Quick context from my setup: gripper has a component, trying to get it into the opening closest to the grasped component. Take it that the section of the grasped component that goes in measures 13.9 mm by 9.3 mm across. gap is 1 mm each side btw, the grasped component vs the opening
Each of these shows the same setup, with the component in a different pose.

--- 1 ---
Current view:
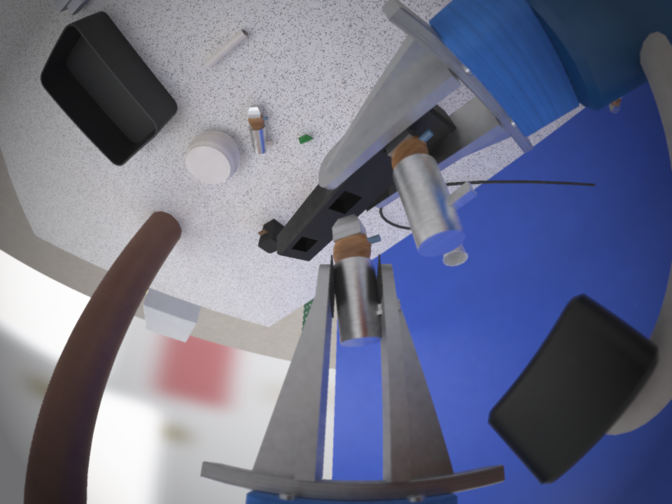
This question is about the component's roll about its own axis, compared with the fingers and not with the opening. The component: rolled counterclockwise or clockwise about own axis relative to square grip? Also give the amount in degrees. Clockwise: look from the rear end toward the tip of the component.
22 degrees counterclockwise
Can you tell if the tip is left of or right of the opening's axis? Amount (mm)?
0 mm
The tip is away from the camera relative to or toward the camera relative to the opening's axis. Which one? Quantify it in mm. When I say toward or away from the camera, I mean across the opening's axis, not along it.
1 mm toward
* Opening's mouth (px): (344, 203)

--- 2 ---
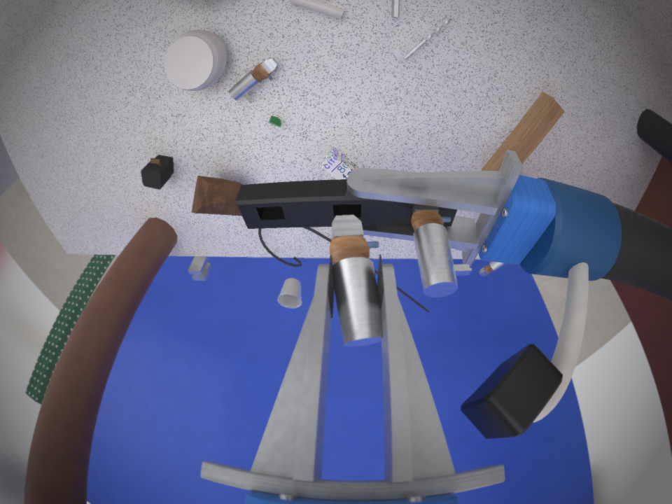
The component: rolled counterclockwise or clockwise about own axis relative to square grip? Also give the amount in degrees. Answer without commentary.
8 degrees clockwise
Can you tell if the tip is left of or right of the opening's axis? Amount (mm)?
2 mm left
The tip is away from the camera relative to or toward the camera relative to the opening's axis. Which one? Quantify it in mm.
13 mm toward
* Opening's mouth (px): (347, 211)

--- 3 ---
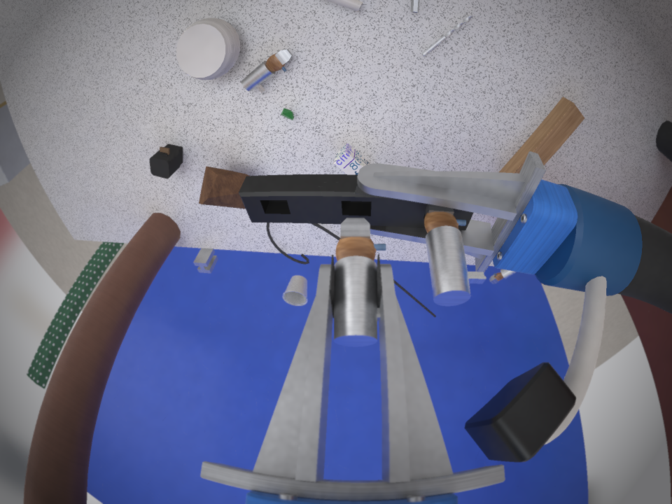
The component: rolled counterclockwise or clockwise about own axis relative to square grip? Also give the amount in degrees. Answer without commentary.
0 degrees
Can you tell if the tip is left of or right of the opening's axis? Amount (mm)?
0 mm
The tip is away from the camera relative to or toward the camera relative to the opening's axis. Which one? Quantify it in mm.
2 mm toward
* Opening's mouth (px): (356, 208)

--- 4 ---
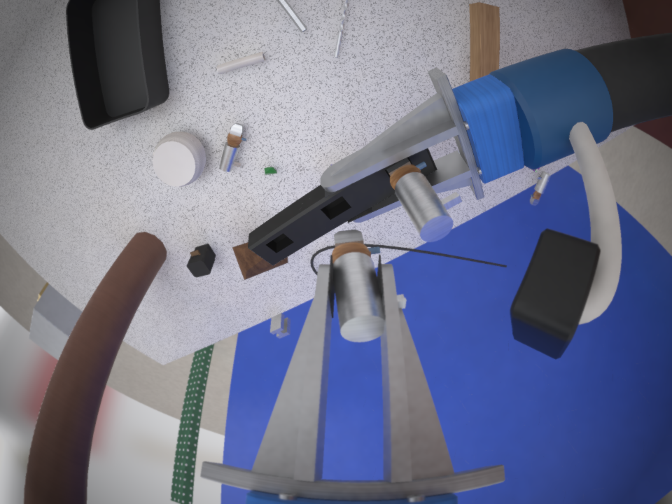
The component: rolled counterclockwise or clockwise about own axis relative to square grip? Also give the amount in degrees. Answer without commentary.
2 degrees counterclockwise
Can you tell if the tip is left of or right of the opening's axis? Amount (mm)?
2 mm right
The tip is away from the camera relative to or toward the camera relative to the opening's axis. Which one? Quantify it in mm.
5 mm toward
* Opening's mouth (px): (336, 208)

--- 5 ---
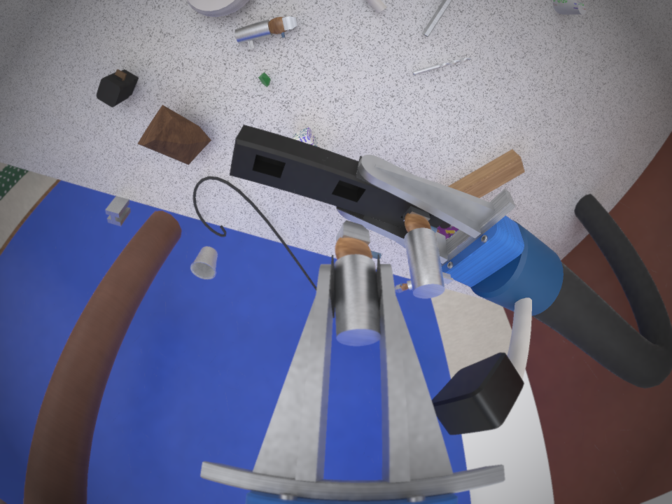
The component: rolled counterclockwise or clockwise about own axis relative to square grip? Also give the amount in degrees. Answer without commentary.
25 degrees clockwise
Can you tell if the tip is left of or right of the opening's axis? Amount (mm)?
2 mm right
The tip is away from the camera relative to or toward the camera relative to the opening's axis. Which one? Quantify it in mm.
5 mm away
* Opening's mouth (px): (348, 191)

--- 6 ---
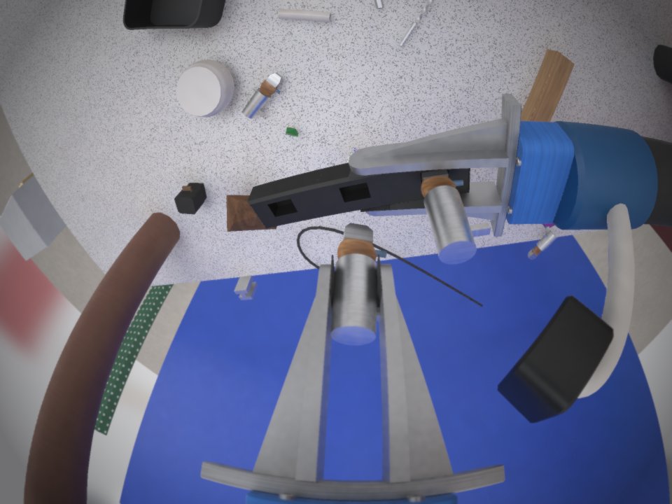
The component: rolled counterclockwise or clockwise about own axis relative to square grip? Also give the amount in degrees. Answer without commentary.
11 degrees clockwise
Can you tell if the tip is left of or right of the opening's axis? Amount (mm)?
1 mm right
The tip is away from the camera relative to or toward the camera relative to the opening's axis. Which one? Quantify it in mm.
5 mm away
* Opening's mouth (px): (355, 192)

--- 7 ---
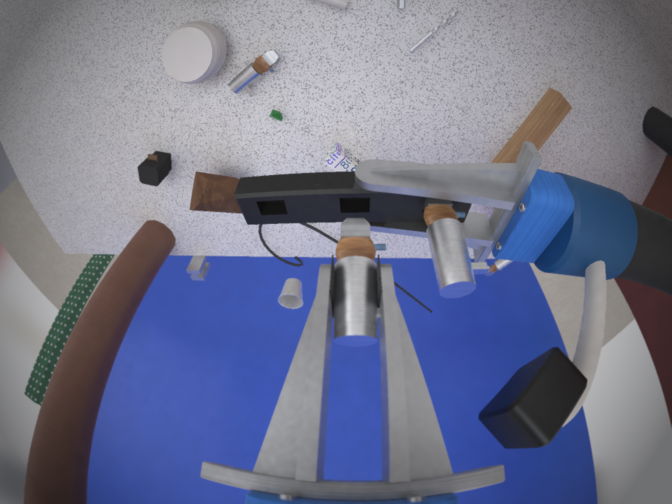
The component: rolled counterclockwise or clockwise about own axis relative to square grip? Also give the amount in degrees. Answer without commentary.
0 degrees
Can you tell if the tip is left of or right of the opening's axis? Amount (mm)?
0 mm
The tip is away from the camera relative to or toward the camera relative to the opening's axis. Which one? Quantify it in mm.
0 mm
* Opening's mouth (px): (354, 205)
